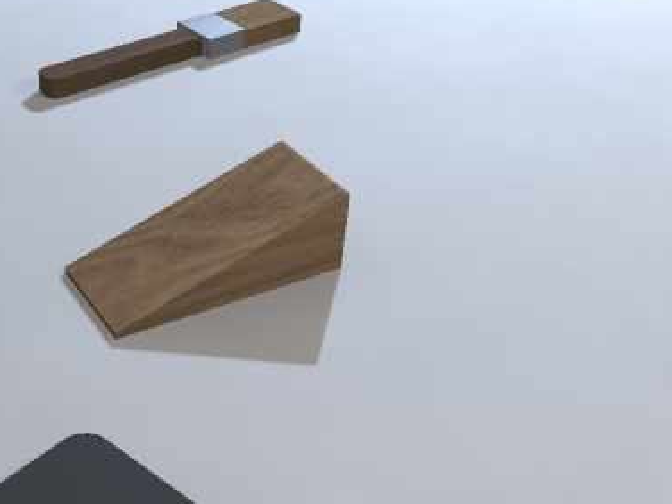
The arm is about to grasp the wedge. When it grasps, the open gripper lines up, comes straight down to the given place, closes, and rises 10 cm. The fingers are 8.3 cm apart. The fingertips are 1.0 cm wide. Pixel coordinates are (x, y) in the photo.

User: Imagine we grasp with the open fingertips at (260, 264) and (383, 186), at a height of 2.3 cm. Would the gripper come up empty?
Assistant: Yes
